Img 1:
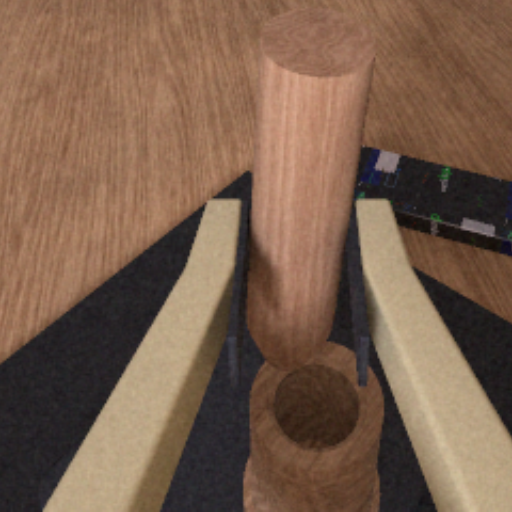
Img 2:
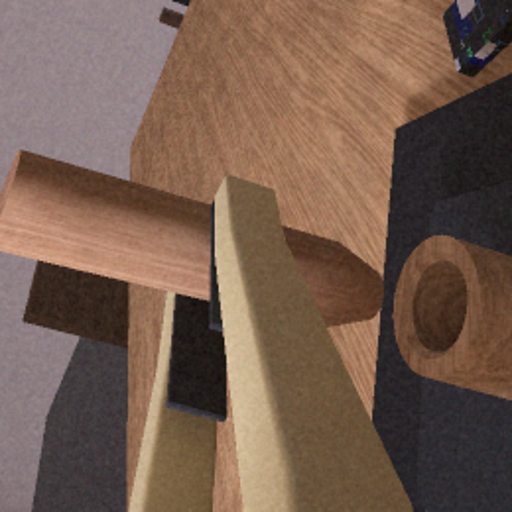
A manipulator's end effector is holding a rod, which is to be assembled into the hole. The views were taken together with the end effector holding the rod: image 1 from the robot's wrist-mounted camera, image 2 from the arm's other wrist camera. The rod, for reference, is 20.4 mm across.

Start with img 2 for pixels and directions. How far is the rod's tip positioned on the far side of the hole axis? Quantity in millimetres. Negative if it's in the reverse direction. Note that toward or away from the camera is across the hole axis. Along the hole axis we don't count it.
9.3
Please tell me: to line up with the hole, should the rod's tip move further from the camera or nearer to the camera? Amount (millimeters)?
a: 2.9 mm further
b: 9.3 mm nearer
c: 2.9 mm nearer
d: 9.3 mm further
b
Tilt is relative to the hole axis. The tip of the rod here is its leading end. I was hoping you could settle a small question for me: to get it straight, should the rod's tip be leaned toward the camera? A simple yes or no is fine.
Yes
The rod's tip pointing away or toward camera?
away
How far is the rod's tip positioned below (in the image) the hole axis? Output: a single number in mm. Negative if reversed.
2.3
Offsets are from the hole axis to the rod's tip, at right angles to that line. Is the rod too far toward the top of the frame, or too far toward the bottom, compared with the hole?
Too far toward the bottom
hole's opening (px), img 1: (317, 399)
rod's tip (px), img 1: (286, 346)
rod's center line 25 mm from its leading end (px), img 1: (293, 281)
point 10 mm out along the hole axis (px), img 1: (318, 373)
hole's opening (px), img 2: (432, 303)
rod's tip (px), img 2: (368, 294)
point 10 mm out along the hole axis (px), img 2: (397, 292)
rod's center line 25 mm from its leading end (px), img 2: (282, 271)
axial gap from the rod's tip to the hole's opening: 11.9 mm
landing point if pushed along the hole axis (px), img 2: (408, 306)
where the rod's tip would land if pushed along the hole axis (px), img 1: (285, 377)
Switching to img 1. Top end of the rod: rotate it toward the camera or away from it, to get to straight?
Away
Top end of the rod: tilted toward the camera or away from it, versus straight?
Toward
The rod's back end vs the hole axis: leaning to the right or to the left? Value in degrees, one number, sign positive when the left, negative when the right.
-3
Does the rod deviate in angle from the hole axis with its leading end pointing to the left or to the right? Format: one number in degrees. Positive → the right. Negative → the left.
-3
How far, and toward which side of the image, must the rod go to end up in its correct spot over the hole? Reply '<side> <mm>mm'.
right 8.0mm
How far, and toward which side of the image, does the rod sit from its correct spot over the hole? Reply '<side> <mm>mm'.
left 8.0mm
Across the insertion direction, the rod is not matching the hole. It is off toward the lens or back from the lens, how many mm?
Back from the lens, 5.3 mm.
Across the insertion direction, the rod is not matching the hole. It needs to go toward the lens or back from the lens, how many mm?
Toward the lens, 5.3 mm.
